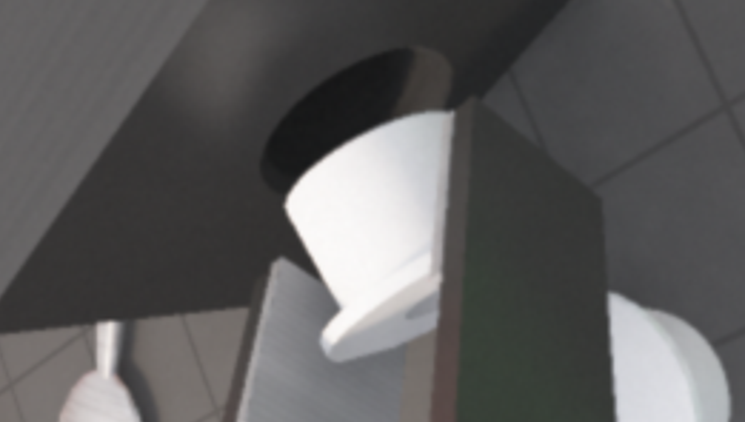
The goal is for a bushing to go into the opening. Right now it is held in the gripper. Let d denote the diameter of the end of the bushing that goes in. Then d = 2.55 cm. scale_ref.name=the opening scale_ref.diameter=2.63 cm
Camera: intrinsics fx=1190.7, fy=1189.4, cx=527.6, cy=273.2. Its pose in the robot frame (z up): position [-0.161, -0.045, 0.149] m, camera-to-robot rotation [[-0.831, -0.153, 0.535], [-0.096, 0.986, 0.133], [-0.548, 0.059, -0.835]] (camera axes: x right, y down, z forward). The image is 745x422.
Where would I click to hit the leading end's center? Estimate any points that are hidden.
(373, 167)
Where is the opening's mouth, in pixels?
(359, 125)
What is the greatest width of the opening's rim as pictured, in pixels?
190 px
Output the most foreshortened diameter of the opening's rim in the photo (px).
91 px
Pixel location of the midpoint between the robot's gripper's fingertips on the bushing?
(423, 236)
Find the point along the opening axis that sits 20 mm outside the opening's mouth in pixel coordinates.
(435, 237)
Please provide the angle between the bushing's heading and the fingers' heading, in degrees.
45°
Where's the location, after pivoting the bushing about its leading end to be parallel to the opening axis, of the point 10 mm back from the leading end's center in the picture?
(412, 224)
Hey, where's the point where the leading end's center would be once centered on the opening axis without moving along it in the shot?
(387, 167)
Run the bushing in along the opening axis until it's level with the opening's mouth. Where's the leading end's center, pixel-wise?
(345, 124)
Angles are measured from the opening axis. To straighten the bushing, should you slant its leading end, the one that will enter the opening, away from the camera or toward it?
away
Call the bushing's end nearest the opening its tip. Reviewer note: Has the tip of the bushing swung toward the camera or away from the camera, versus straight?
The tip has swung 8° toward the camera.
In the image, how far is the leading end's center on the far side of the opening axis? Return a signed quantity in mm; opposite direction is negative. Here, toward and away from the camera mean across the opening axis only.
-2
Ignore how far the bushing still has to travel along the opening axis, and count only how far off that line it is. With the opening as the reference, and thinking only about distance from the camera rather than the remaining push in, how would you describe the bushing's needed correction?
Further from the camera
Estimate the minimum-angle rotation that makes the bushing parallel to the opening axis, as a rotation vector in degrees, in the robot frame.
[3, 3, 8]
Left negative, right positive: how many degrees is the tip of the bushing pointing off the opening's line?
4°
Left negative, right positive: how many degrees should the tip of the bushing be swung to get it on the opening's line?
-4°
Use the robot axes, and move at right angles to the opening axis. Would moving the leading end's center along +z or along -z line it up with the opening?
-z
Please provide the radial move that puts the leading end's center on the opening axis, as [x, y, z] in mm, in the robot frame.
[0.0, 0.0, -2.9]
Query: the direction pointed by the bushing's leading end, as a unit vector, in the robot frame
[0.64, -0.77, 0.07]
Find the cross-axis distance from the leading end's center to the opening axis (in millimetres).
3 mm
